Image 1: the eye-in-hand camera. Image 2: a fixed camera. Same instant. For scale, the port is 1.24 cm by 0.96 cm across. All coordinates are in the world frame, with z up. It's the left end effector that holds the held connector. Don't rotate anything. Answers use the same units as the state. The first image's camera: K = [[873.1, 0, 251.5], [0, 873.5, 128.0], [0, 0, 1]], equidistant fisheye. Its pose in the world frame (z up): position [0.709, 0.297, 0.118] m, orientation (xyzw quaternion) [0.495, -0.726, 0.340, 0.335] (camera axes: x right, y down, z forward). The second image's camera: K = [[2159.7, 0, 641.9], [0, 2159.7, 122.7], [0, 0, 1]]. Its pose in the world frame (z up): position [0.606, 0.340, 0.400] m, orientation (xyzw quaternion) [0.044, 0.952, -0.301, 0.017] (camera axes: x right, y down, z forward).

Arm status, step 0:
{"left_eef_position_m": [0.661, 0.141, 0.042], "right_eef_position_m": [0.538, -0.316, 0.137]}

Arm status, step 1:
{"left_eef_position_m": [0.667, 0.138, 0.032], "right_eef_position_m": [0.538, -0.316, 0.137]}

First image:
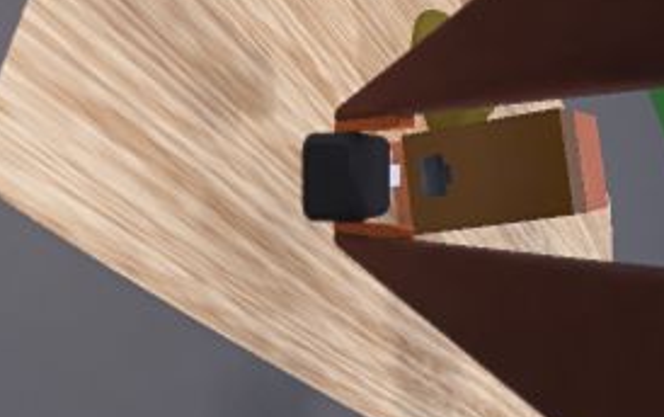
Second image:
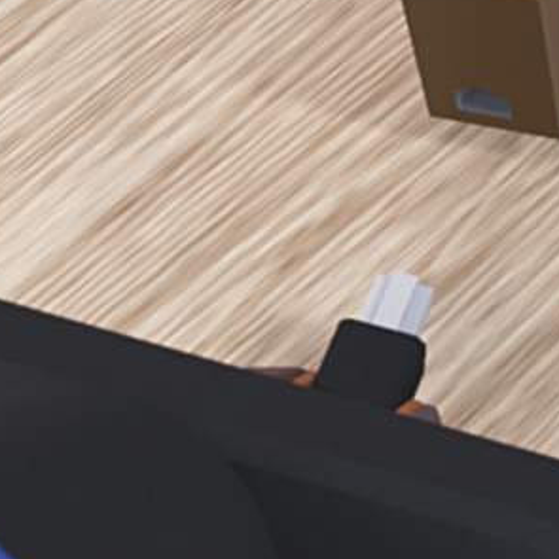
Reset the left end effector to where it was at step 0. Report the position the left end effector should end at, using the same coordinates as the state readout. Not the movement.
[0.661, 0.141, 0.042]
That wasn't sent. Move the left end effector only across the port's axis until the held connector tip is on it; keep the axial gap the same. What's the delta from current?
[0.000, 0.000, -0.006]
